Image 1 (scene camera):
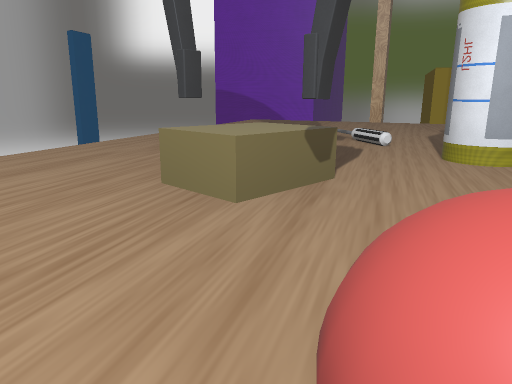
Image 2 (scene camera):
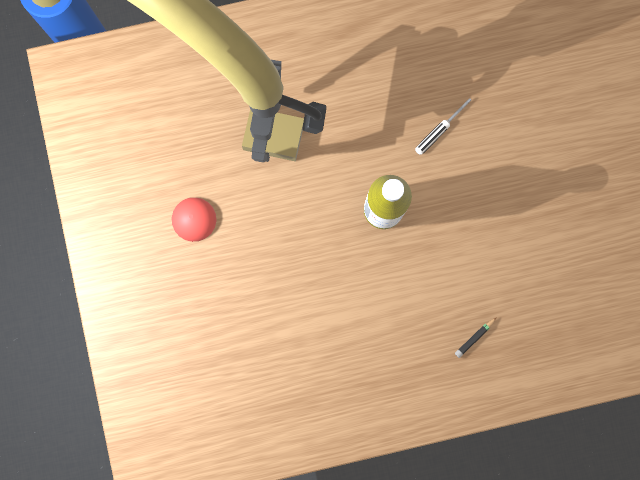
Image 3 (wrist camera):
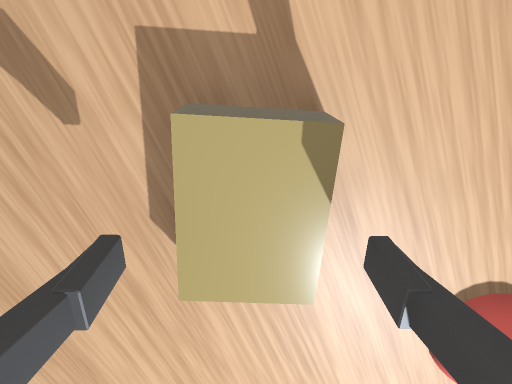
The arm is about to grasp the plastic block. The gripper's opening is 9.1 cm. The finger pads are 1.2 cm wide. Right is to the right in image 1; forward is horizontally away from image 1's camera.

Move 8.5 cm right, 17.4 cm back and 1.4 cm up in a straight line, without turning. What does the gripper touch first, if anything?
Nothing
